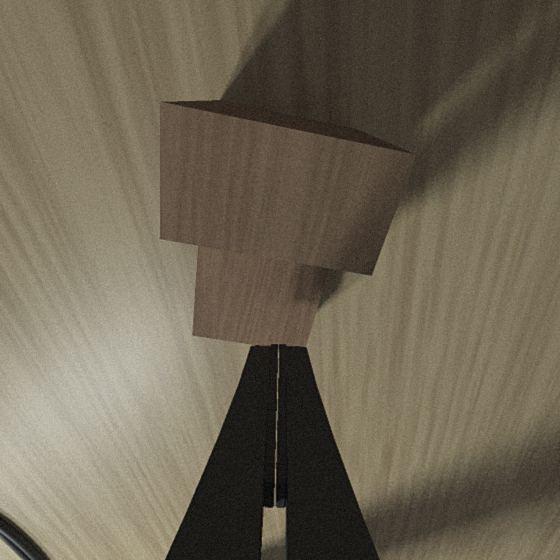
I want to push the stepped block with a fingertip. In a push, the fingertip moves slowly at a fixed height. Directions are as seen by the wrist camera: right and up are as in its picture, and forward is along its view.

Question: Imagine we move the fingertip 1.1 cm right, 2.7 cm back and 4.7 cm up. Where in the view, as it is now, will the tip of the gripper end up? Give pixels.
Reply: [324, 180]

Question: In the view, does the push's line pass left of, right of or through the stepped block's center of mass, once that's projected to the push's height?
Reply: Right of it

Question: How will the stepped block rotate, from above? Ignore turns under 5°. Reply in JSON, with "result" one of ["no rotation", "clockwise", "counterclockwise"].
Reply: {"result": "counterclockwise"}

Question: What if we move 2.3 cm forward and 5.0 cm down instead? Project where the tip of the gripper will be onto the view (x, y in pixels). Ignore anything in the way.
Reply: [278, 471]

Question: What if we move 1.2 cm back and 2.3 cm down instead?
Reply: [278, 447]

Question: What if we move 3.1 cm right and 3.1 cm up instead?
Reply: [375, 257]

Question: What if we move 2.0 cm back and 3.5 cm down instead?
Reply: [278, 512]
